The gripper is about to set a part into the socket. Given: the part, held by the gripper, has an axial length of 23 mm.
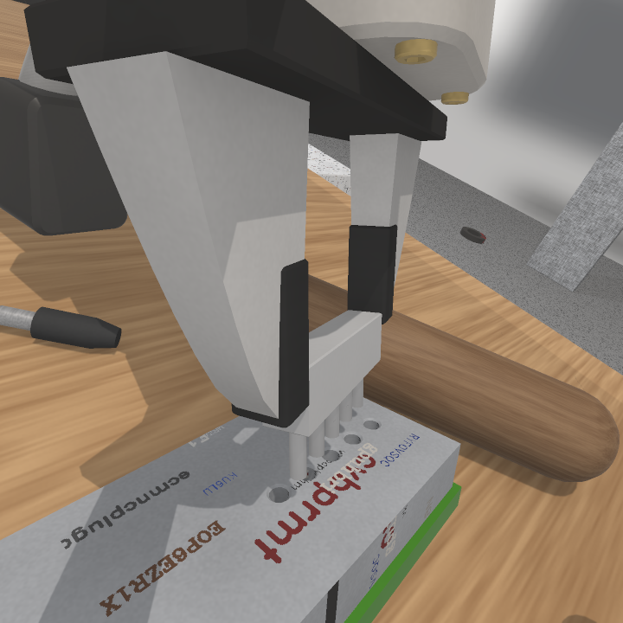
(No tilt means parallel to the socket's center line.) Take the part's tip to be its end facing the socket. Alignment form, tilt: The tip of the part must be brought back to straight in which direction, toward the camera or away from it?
The tip must be brought back 7° away from the camera.
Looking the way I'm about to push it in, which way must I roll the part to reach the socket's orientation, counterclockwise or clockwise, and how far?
Clockwise, 16°.
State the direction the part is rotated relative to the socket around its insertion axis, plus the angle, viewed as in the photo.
counterclockwise, 16°
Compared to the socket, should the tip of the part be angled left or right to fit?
Left.
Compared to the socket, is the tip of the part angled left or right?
Right.
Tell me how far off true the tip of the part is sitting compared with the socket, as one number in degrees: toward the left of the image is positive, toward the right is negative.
-3°
